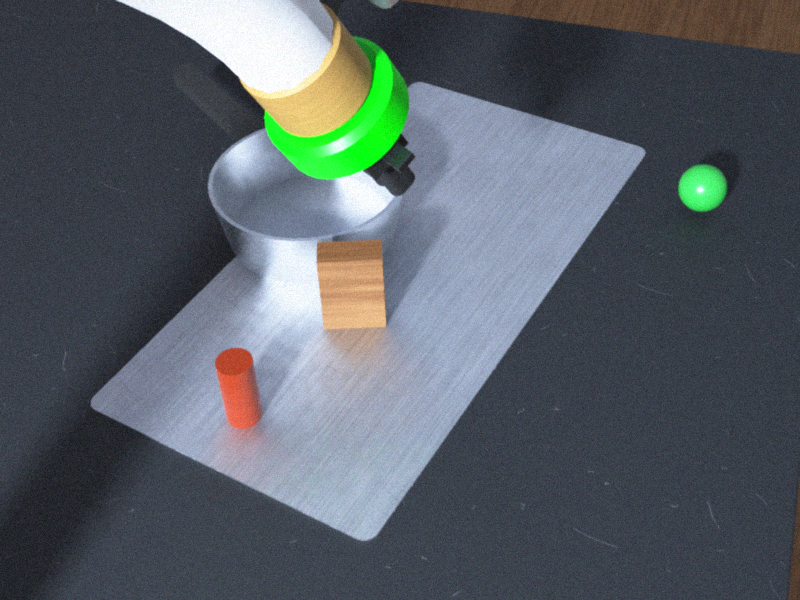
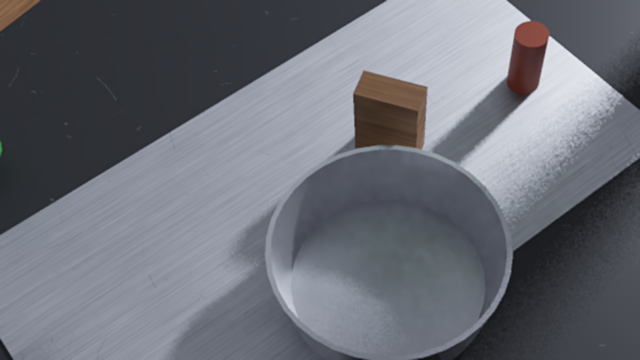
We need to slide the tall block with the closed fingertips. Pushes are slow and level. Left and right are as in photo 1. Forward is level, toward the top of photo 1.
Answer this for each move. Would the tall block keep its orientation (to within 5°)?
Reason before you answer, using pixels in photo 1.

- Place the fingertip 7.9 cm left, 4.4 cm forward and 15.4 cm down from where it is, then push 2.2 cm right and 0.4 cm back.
Center of mass: (352, 285)
Path: (301, 303) to (329, 306)
The line of the push goes through the center of mass.
That leaves almost no lever to turn it.
Answer: Yes.
